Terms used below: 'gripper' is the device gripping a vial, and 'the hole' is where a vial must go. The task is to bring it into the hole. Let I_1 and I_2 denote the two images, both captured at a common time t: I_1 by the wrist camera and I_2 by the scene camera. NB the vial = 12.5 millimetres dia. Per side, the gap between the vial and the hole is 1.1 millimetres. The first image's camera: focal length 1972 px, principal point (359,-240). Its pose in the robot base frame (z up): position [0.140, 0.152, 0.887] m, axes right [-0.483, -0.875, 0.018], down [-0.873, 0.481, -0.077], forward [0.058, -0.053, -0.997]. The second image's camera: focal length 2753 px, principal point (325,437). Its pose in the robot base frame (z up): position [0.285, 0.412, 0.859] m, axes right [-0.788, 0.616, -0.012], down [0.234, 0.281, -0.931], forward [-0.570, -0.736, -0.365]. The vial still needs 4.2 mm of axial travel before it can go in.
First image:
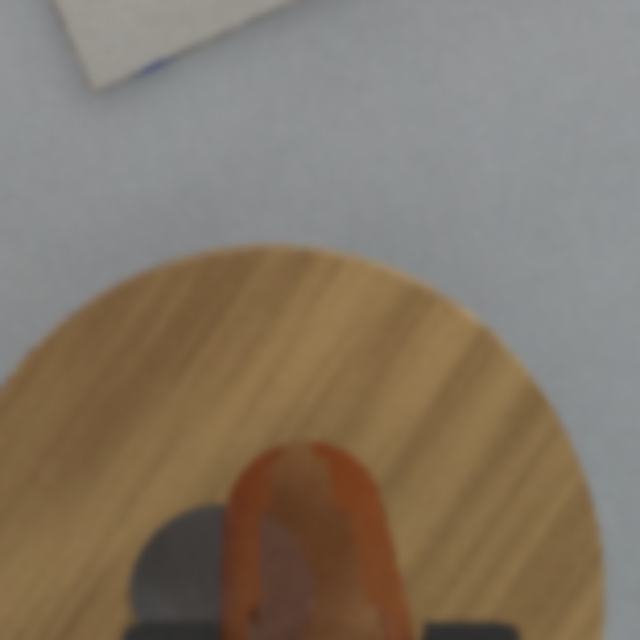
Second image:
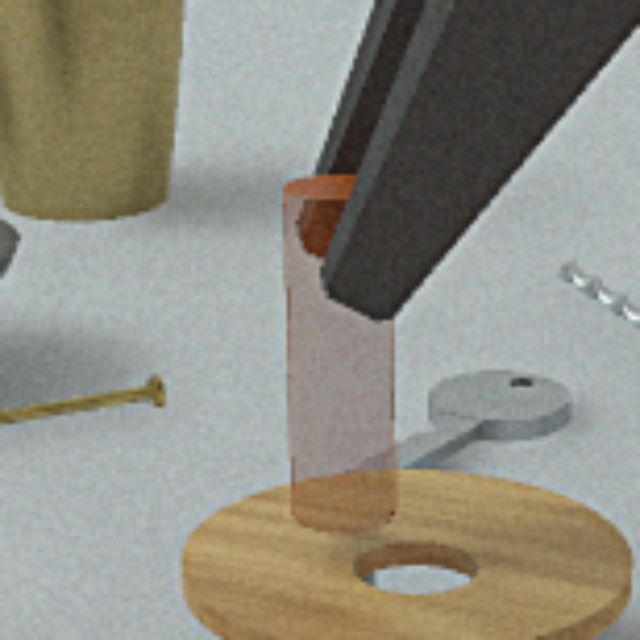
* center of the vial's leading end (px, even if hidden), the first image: (304,519)
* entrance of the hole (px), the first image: (220,599)
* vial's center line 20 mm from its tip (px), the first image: (313,611)
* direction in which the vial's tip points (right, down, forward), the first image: [-0.06, 0.08, 1.00]
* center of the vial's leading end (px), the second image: (344,516)
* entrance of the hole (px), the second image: (416,567)
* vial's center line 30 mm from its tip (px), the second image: (339,271)
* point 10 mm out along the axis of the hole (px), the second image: (416,488)
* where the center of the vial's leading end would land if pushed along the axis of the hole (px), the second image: (344,549)
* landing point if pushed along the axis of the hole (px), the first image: (304,503)
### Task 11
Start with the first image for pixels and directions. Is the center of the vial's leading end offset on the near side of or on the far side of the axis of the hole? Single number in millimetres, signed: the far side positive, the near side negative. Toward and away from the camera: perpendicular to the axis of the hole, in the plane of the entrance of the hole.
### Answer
-8
